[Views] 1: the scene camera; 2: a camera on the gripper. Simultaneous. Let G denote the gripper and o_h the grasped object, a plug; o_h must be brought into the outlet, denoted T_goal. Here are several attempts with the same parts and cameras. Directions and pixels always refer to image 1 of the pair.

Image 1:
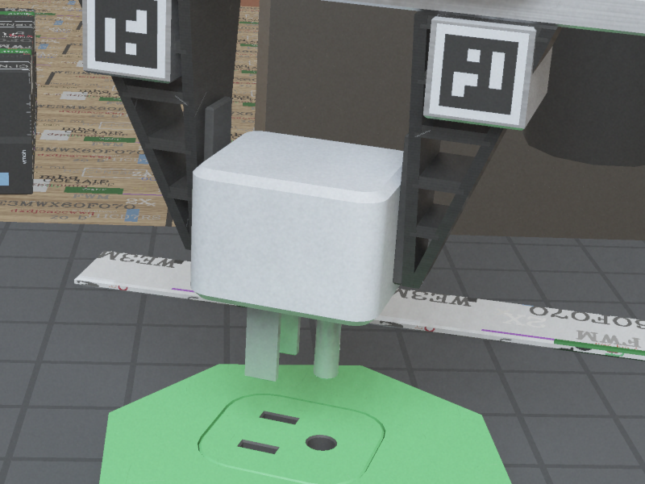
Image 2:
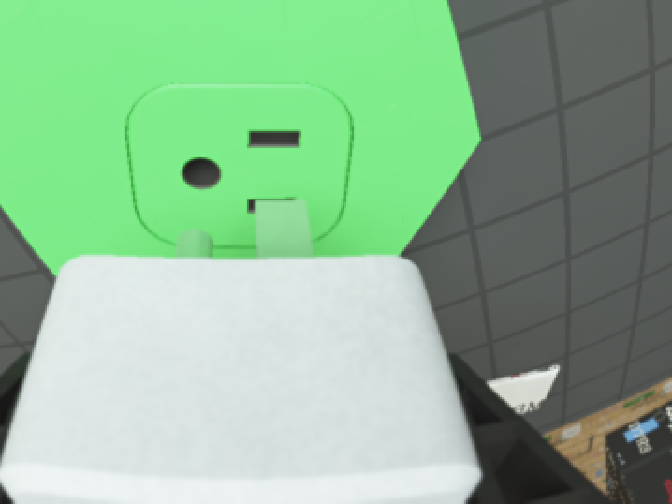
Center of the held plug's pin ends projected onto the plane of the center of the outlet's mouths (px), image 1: (293, 436)
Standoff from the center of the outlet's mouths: 14.9 mm

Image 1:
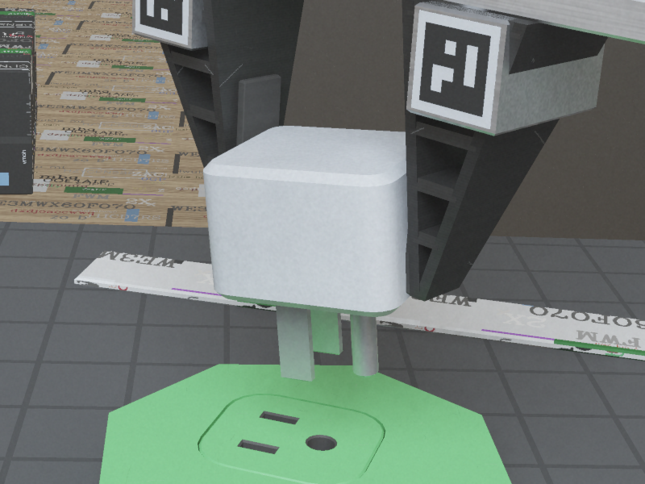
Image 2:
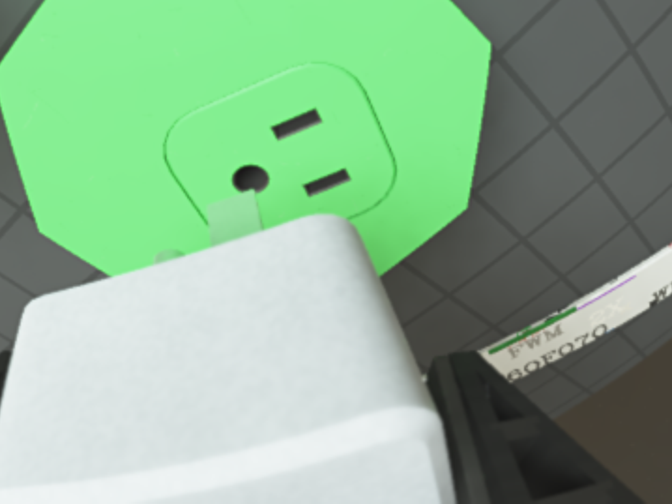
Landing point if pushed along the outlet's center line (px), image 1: (331, 458)
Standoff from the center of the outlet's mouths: 19.4 mm

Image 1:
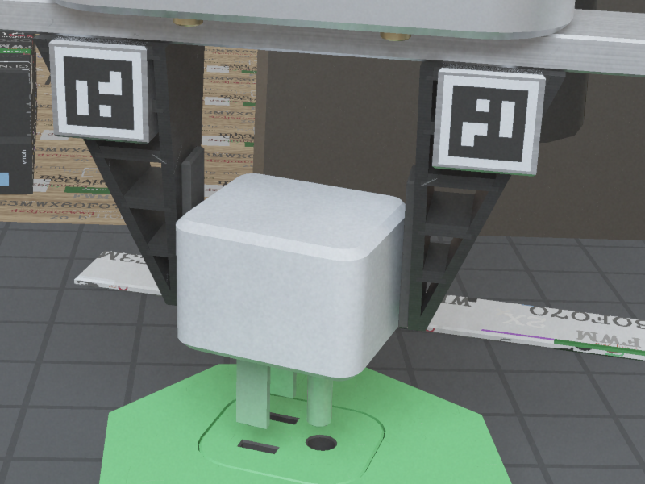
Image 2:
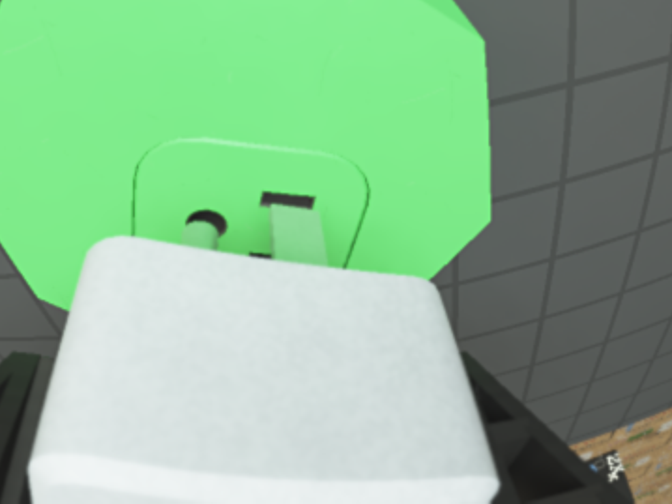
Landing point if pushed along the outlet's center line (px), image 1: (288, 450)
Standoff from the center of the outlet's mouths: 7.8 mm

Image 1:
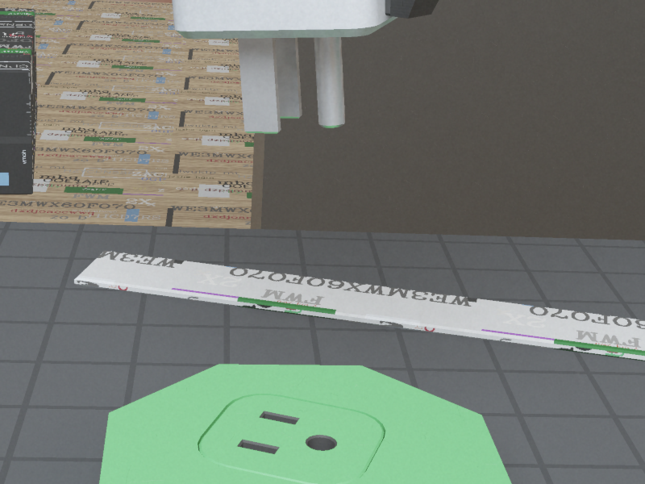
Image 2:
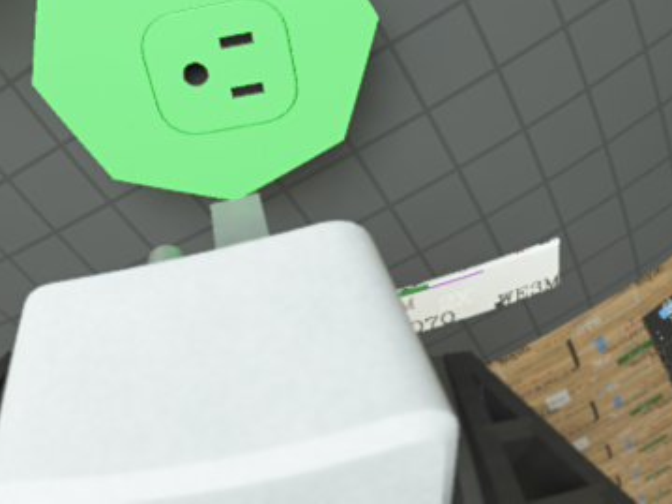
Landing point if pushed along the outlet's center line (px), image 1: (284, 438)
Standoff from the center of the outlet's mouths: 64.4 mm

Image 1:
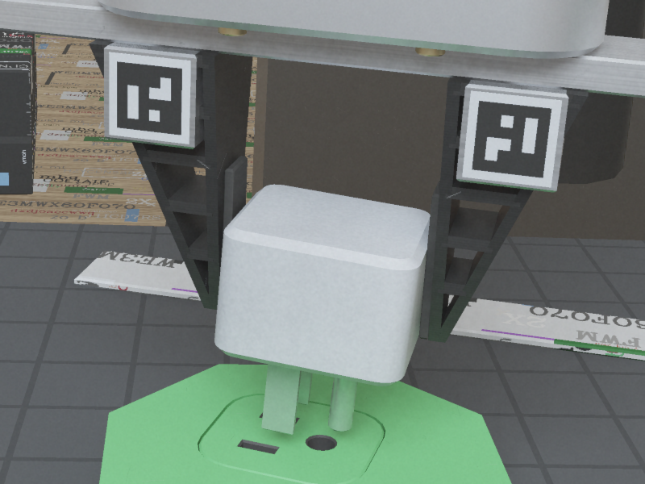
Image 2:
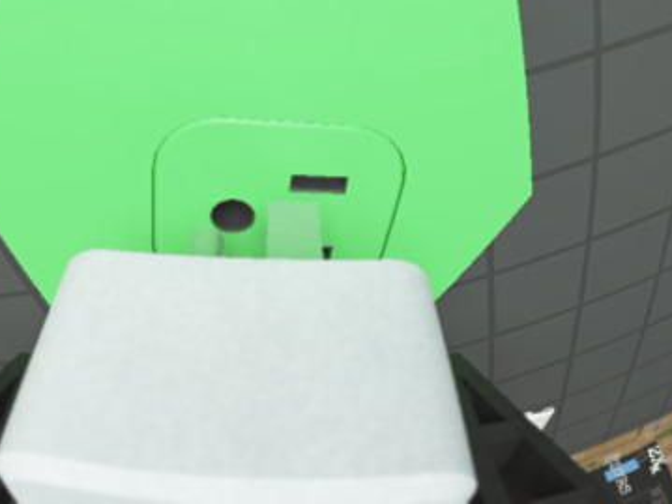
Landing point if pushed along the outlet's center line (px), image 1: (309, 438)
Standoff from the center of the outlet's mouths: 4.0 mm

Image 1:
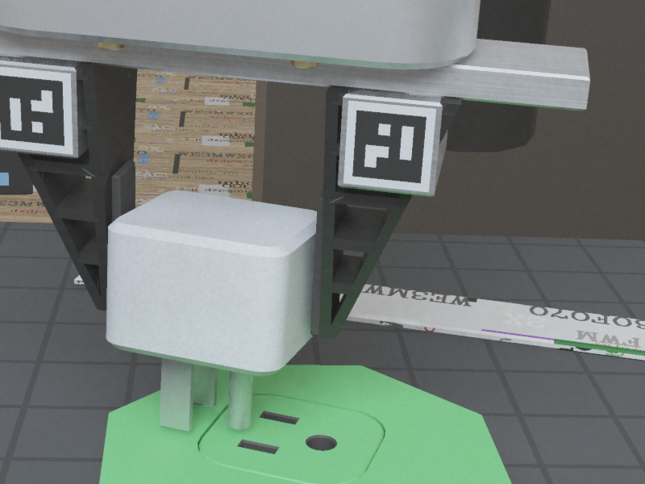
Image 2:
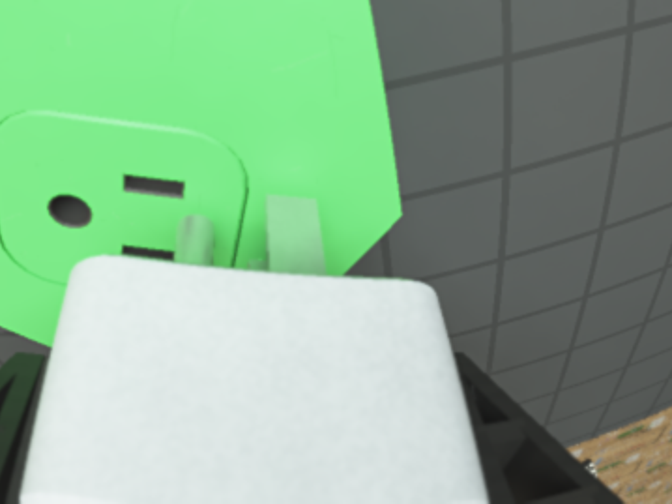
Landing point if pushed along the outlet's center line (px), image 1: (211, 423)
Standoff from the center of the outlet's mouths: 0.7 mm
